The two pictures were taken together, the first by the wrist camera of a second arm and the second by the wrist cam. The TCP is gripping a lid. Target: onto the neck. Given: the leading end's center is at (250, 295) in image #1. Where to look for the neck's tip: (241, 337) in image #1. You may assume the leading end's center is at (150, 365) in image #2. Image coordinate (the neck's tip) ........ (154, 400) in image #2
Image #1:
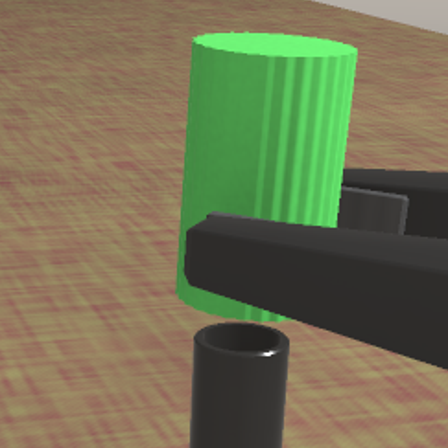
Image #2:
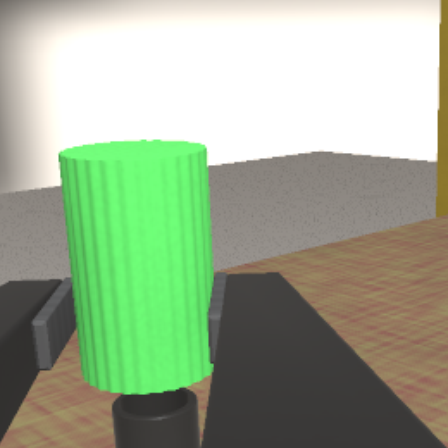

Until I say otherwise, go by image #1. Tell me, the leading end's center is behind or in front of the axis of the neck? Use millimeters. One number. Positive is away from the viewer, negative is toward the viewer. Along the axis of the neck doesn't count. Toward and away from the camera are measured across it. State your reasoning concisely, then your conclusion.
Image #1: leading end at (250, 295), neck at (241, 337)
Image #2: leading end at (150, 365), neck at (154, 400)
Let g be the gap along the axis, d the offset away from image #1's camera, and s the offset to the right in image #1
s ≈ 0.8 mm
In image #1 it looks 5.0 mm out along the axis: 0.94 g + 0.34 d = 5.0
In image #2 it looks -0.1 mm across the axis (right is positive): 0.99 d + 0.17 s = -0.1
Solving: g = 5.4 mm, d = -0.2 mm
So: -0.2

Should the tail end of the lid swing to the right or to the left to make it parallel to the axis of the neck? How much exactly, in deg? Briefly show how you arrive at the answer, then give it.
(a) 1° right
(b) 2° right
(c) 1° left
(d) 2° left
Leading end at (250, 295)
20 mm back along its center line: (266, 126)
If it were straight, that would be at (260, 125)
The difference has a component of 5.9 px to the right
At about 8.99 px/mm, that's 5.9 / 8.99 = 0.7 mm
Its tail end leans asin(0.7 / 20) = 2° that way, so its leading end points to the left
So: d

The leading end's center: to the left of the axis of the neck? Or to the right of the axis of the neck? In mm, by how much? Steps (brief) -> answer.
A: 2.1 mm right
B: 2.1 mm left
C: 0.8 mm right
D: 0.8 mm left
Leading end at (250, 295), neck at (241, 337)
Gap along the axis ≈ 5.4 mm
Pushed straight on, it lands at (248, 338)
Its miss has a component of 6.5 px to the right
Scale that way ≈ 8.33 px/mm
Offset = 6.5 / 8.33 = 0.8 mm
So: C
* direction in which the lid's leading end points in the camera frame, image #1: [-0.05, 0.90, 0.43]
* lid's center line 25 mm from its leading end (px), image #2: (136, 180)
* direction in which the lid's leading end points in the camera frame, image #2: [0.02, 0.95, 0.30]
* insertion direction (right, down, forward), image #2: [0.02, 0.96, 0.27]
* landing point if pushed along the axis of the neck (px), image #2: (153, 403)

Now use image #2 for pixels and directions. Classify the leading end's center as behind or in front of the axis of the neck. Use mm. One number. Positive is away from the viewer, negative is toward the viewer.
-0.8

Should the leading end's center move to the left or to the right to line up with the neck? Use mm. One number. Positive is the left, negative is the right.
-0.1

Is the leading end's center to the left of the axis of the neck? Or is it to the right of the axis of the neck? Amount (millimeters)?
left, 0.1 mm
